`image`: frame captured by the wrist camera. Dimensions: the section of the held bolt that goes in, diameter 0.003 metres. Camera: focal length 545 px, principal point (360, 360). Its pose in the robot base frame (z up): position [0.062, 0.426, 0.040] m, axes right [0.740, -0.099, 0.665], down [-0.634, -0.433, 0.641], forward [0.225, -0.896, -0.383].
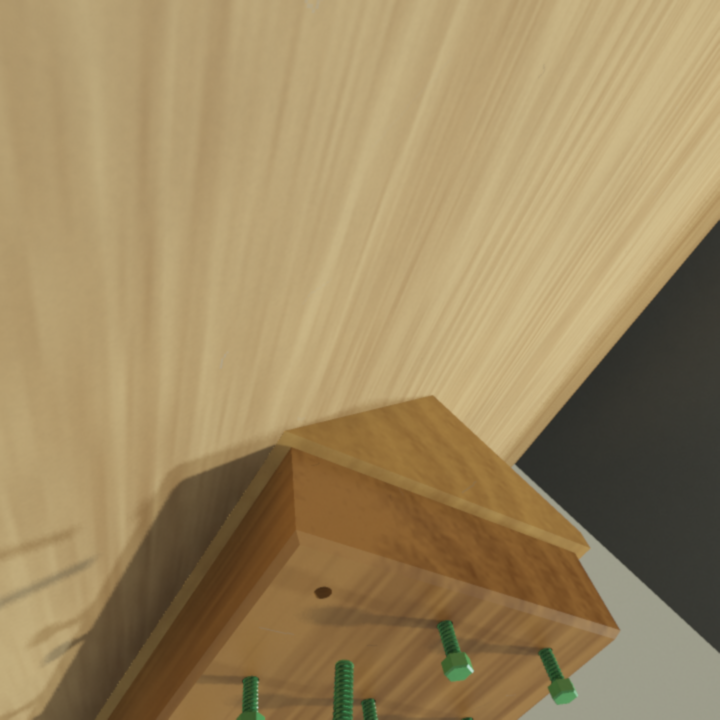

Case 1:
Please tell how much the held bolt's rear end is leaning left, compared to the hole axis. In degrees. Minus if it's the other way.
8
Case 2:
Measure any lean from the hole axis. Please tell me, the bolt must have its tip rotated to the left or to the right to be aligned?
To the left.
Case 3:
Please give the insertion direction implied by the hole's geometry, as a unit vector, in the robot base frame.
[0.41, -0.53, -0.75]
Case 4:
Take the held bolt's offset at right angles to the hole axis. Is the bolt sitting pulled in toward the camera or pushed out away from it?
Pushed out away from the camera, 1 mm.
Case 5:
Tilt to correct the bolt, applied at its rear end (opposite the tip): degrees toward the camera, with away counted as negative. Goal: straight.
-4°
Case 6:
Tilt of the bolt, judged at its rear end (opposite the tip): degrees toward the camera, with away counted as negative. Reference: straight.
4°
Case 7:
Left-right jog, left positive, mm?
2 mm
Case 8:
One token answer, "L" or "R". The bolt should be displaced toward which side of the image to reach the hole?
L
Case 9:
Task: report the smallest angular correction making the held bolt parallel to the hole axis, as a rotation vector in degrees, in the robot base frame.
[7, 6, -1]
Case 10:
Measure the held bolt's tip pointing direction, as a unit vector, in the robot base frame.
[0.49, -0.60, -0.63]
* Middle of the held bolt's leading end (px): (344, 664)
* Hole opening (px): (322, 592)
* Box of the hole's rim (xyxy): [313, 586, 332, 598]
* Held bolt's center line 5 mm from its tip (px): (343, 697)
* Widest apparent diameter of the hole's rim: 19 px
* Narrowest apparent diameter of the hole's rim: 12 px
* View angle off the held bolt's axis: 56°
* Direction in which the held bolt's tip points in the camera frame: [0.00, -0.45, 0.89]
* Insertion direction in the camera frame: [-0.14, -0.51, 0.85]
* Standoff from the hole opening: 12 mm
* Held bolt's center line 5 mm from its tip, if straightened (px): (348, 698)
